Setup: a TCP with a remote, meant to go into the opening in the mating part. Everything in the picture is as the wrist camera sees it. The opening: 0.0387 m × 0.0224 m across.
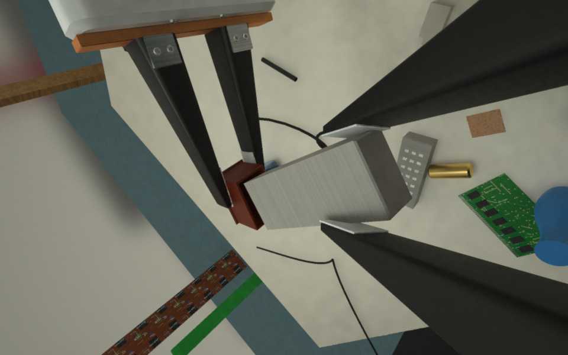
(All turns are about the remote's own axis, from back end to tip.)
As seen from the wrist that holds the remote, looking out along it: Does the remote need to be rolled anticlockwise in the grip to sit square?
No
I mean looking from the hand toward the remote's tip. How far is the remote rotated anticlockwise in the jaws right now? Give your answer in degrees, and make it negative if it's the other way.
26.0
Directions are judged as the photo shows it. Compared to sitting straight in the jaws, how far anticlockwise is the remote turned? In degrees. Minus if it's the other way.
26.0
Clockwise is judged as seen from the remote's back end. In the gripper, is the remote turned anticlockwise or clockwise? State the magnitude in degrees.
Anticlockwise, 26.0°
